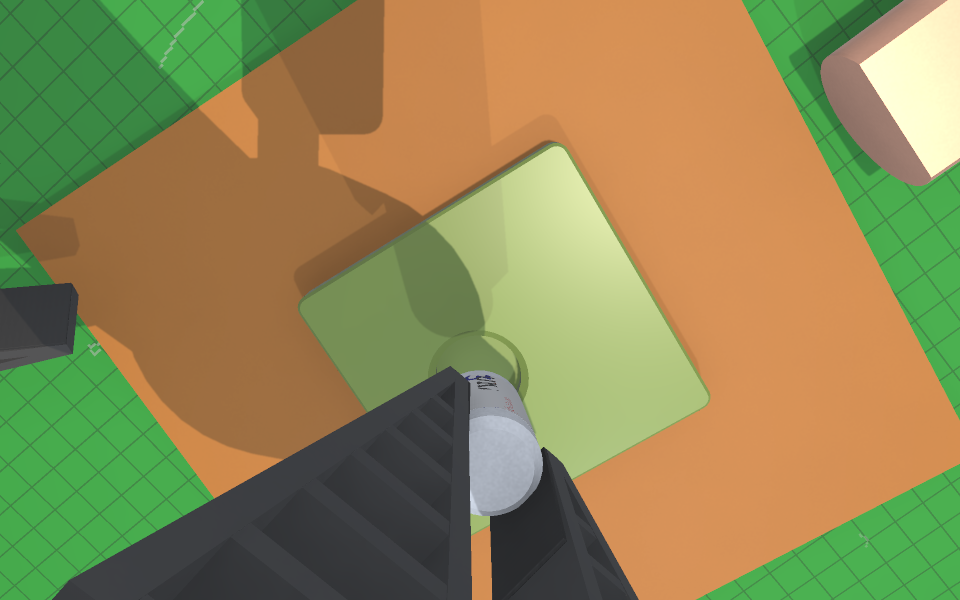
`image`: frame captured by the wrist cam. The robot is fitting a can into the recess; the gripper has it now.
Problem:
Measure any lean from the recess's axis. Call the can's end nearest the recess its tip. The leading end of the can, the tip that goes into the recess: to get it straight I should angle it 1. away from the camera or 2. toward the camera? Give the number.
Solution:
2

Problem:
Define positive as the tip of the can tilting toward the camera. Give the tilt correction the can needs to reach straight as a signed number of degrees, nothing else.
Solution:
2.1

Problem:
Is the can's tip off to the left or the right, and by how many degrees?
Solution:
The left, 5.5°

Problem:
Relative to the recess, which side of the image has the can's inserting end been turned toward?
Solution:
Left
